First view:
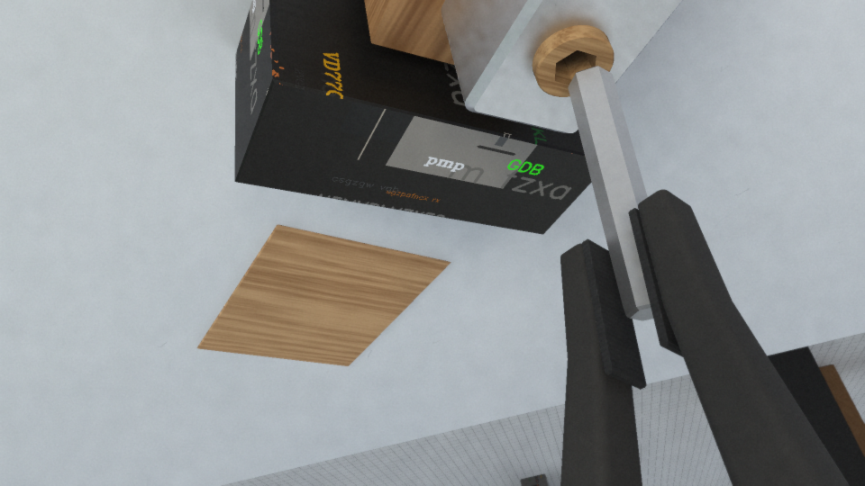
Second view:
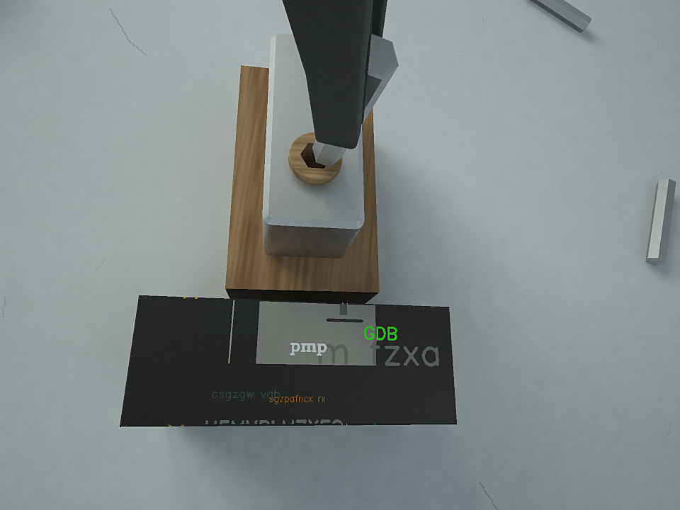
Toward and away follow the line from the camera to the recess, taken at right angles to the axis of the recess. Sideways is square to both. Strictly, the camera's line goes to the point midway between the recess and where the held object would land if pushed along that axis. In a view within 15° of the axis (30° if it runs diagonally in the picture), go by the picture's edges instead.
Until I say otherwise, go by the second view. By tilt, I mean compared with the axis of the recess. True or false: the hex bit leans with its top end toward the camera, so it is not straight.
True
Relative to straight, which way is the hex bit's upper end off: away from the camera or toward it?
Its upper end is off toward the camera.
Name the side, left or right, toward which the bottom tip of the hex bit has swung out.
left
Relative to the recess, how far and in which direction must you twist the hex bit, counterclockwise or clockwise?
Twist it 14° counterclockwise.
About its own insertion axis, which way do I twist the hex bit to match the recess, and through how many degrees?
Counterclockwise, through 14 degrees.
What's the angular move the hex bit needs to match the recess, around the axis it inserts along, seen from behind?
14 degrees counterclockwise
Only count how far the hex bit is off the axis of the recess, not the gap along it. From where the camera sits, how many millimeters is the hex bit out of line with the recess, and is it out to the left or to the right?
3 mm, to the right
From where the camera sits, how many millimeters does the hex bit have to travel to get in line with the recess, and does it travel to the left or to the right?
3 mm, to the left
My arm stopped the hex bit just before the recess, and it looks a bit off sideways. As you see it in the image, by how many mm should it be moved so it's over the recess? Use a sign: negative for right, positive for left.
+3 mm
